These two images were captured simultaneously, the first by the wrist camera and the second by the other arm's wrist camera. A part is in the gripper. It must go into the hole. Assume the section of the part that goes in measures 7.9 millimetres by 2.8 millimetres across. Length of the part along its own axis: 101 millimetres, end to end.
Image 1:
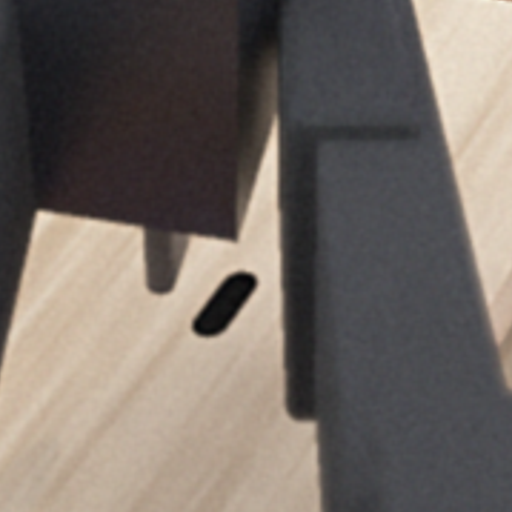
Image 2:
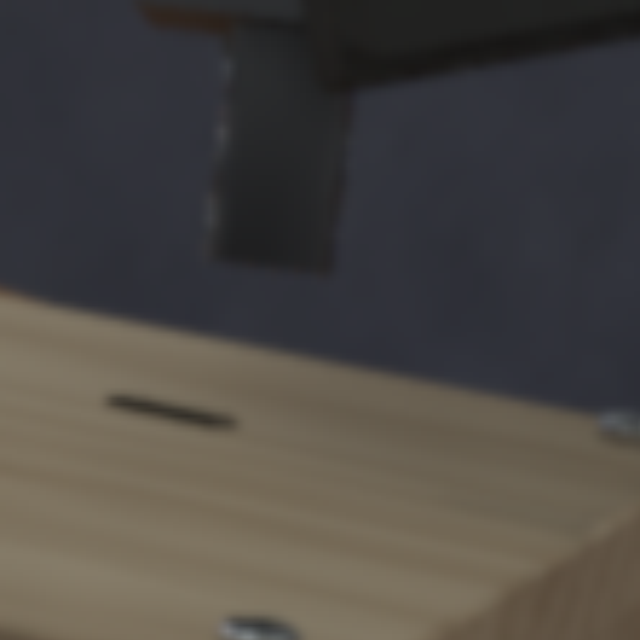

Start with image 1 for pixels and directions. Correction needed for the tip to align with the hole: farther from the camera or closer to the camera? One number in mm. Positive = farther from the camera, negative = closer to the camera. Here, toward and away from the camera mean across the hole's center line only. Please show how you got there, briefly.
Image 1: tip at (167, 264), hole at (225, 303)
Image 2: tip at (268, 268), hole at (171, 412)
Let g be the gap along the axis, d the offset away from image 1's camera, and s the offset to the right in image 1
s ≈ -4.1 mm
In image 1 it looks 4.8 mm out along the axis: 0.72 g + 0.7 d + 0.01 s = 4.8
In image 2 it looks 9.4 mm out along the axis: 0.98 g - 0.08 d + 0.2 s = 9.4
Solving: g = 10.1 mm, d = -3.5 mm
Answer: 3.5

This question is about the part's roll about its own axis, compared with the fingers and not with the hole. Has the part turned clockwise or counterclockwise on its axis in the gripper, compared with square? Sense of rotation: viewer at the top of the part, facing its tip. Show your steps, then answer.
Across its tip, its midline runs from (152, 262) to (182, 267)
Square in the fingers, that would run from (152, 264) to (183, 264)
So it's rolled about 12° clockwise
Answer: Clockwise

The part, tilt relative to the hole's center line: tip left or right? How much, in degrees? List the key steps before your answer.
Tip at (167, 264)
20 mm back along its center line: (161, 98)
If it were straight, that would be at (116, 95)
The difference has a component of 42.3 px right
At about 11.94 px/mm, that's 42.3 / 11.94 = 3.5 mm
Its top leans asin(3.5 / 20) = 10° that way, so its tip points left
Answer: Left, 10°

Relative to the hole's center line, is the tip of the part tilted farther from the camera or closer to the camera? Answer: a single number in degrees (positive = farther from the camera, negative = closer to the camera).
5

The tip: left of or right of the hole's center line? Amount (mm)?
Left, 4.1 mm

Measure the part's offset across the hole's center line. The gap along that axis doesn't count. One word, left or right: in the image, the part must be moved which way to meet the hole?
right

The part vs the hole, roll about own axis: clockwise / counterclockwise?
Counterclockwise
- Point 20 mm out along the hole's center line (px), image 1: (180, 146)
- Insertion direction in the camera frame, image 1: [0.19, 0.81, 0.56]
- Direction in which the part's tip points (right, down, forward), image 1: [0.00, 0.80, 0.60]
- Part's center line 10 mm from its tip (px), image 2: (289, 105)
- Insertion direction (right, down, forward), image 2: [-0.09, 0.98, 0.18]
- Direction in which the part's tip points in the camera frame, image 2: [-0.13, 0.99, -0.01]
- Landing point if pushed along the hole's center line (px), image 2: (248, 430)
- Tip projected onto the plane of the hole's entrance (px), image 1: (191, 342)

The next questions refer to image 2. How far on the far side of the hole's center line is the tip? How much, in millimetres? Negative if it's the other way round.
-2.4

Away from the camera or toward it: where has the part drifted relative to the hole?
Toward it
